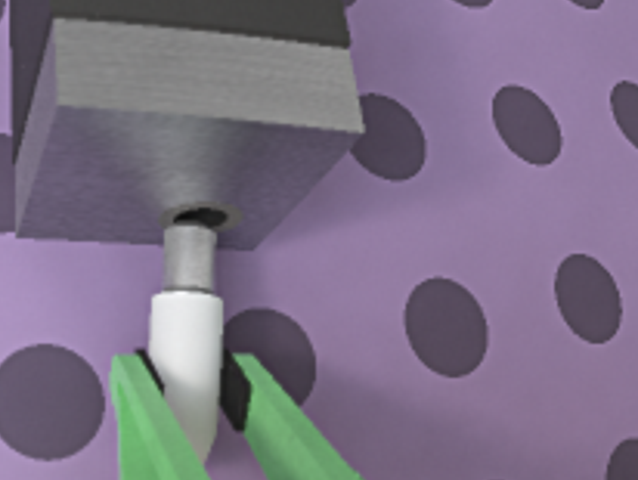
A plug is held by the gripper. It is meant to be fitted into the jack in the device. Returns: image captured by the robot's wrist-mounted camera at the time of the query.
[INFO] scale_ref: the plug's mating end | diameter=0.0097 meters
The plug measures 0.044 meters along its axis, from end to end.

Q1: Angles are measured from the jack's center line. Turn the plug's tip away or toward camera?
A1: away
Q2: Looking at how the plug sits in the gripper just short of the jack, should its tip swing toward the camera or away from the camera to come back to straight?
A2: Its tip should swing 4° away from the camera.
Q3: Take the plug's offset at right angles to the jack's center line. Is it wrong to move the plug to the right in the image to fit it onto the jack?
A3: No
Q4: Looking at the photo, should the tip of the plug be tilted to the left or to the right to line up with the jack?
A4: To the left.
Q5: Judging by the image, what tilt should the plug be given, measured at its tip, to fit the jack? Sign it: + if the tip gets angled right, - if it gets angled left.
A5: -6°
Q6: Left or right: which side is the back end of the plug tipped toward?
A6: Left
